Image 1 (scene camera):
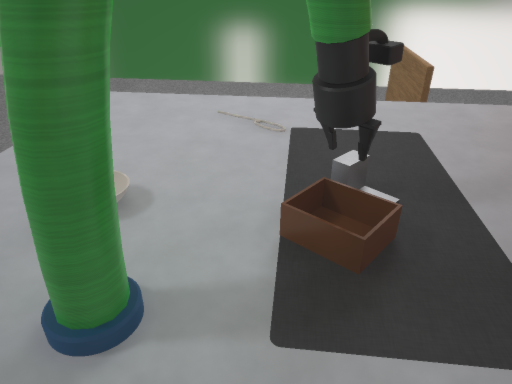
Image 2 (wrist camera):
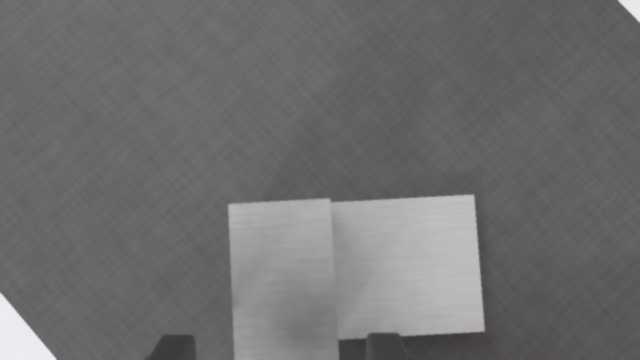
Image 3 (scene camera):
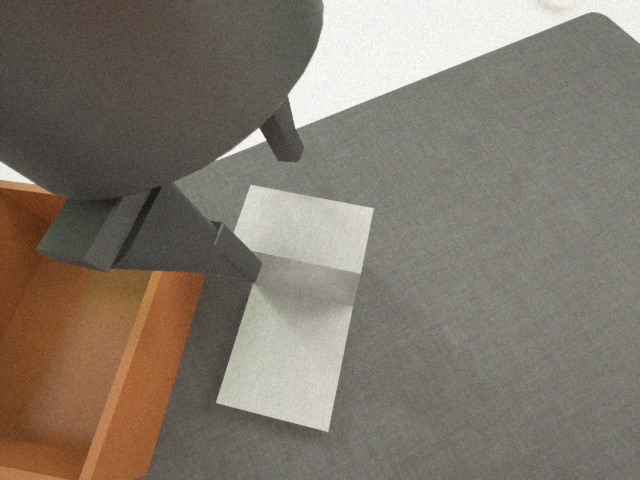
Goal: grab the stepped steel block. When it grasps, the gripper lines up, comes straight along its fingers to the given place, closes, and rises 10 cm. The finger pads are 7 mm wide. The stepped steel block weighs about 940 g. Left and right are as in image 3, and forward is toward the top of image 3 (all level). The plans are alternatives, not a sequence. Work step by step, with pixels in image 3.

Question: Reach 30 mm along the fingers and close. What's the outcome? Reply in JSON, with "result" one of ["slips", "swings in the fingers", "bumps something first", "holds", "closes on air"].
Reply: Open fingertips: (281, 288) and (309, 202)
Their height above the table: 42 mm
Way in: clear.
The fingers overlap it by 21 mm from their tips.
Width at the pads: 28 mm
Once gripped, the pads press on it head-on.
Weight: about 940 g
Center of mass: (302, 279)
The pads can hold that.
Answer: {"result": "holds"}

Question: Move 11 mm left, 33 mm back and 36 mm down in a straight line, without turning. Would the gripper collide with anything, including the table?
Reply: Path of the gripper's tip: (270, 208) to (252, 316)
Height above the table: 71 mm to 35 mm
After 13 mm, a finger hits the stepped steel block at (273, 189).
Answer: Yes

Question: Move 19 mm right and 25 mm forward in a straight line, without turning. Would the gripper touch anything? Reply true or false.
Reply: Path of the gripper's tip: (270, 208) to (319, 152)
Height above the table: 71 mm to 71 mm
Nothing is in the way.
Answer: false
